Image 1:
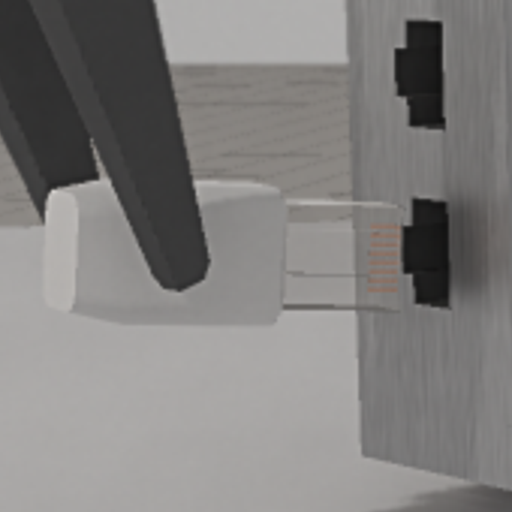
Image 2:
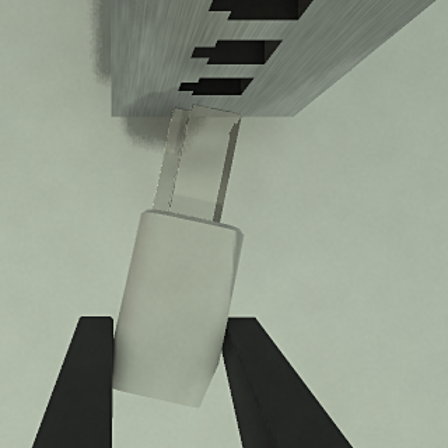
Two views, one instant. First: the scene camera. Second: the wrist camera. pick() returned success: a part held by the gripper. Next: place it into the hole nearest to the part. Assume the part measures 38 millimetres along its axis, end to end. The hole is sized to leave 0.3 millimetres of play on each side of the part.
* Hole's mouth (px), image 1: [430, 253]
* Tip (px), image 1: [391, 256]
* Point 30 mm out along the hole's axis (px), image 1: [202, 281]
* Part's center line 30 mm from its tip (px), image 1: [134, 251]
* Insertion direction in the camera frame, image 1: [0.80, -0.09, 0.60]
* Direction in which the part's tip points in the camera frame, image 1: [0.91, 0.02, 0.42]
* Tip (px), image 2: [212, 119]
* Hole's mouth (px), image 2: [221, 86]
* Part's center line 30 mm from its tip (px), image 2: [167, 334]
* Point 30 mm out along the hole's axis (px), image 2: [222, 306]
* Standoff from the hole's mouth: 4.5 mm
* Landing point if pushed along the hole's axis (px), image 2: [212, 86]
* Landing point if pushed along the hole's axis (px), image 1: [423, 252]

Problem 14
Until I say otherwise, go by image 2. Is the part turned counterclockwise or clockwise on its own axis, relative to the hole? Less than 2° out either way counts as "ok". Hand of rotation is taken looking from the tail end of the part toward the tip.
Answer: ok

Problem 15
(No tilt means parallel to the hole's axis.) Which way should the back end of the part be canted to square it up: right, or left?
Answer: It should be canted right.

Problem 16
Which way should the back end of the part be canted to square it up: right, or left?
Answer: It should be canted right.

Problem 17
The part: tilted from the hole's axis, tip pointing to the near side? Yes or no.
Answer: No

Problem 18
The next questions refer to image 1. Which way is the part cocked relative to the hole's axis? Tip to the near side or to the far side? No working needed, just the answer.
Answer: Near side

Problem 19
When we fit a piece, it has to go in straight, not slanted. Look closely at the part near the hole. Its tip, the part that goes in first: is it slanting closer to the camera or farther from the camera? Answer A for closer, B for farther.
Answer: A
